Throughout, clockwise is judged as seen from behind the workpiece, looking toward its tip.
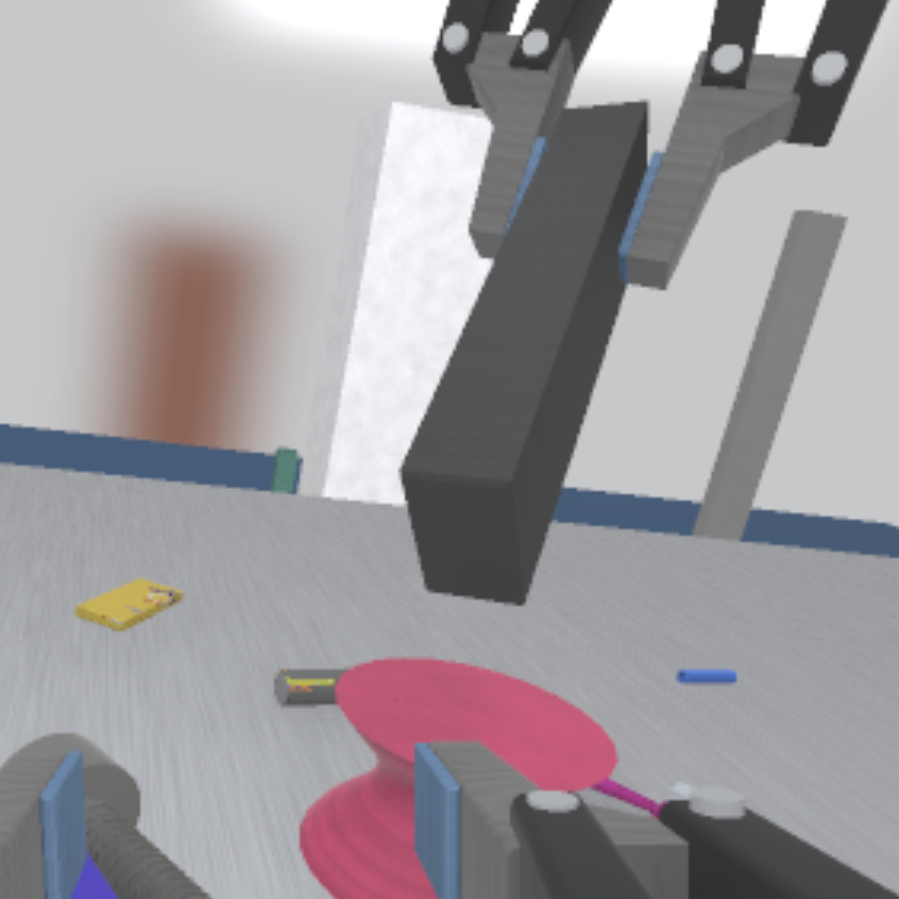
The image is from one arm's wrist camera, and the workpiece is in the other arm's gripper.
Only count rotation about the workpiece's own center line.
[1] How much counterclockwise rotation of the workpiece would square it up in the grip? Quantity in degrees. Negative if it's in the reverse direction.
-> +10

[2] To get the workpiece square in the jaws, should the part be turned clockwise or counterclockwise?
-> counterclockwise
